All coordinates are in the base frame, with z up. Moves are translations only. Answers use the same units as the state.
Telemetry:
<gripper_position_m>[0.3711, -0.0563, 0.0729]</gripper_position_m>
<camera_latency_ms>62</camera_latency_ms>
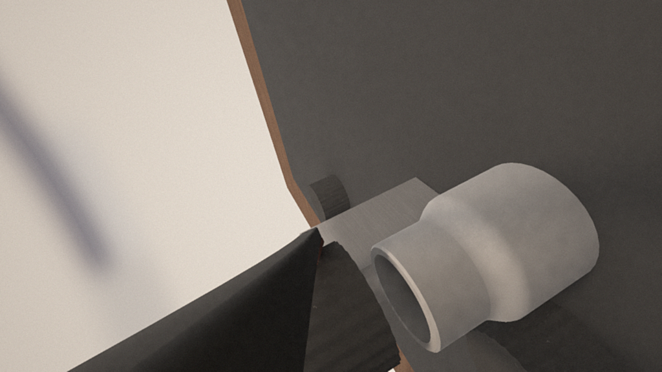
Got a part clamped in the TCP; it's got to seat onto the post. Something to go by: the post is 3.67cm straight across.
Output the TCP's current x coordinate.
0.3711 m
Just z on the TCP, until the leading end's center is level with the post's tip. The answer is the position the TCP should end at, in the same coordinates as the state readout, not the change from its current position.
[0.3711, -0.0563, 0.0624]
